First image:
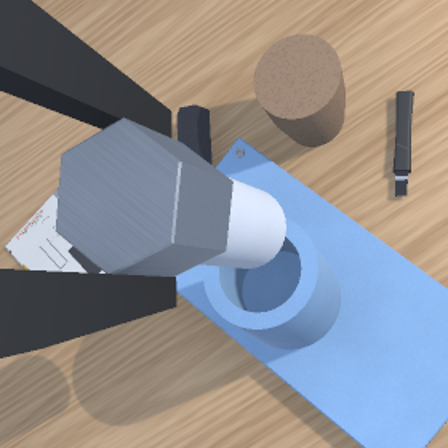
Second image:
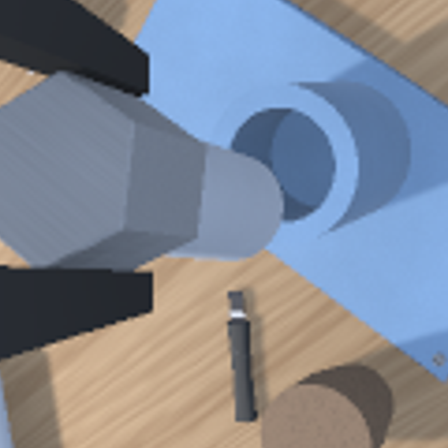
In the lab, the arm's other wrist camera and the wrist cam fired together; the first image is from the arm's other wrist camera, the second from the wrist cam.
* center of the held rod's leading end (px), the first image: [248, 228]
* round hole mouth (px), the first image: [259, 270]
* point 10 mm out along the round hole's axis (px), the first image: [252, 263]
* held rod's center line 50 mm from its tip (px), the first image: [181, 212]
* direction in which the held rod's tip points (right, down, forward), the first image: [0.34, -0.07, 0.94]
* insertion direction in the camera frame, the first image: [0.26, 0.13, 0.96]
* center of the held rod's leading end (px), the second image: [232, 207]
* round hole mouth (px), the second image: [280, 165]
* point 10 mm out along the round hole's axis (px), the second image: [265, 168]
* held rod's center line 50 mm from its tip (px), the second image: [138, 188]
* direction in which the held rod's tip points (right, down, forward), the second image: [0.34, -0.07, 0.94]
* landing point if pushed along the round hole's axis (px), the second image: [273, 194]
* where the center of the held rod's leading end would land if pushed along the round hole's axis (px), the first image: [267, 249]

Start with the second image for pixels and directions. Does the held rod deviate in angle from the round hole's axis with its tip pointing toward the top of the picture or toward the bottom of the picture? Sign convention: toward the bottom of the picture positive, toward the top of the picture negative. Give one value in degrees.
+10.8

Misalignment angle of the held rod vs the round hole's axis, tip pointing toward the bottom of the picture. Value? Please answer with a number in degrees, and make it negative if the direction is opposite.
+10.8

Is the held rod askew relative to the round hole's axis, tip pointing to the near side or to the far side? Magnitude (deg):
far side, 6.6°

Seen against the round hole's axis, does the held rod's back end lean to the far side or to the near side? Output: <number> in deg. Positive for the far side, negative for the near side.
-6.6

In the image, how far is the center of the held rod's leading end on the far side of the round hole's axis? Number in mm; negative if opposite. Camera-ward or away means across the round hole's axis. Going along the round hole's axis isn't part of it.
+4

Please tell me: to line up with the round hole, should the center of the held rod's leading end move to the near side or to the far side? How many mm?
near side, 4 mm

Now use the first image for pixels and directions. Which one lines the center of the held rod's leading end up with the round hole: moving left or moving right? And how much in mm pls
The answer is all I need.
left, 3 mm

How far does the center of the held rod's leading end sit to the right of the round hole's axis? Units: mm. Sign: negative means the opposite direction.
+3

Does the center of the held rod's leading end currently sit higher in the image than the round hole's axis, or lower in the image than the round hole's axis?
higher

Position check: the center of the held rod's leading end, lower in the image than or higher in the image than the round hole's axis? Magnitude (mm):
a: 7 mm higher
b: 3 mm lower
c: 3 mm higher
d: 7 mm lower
a
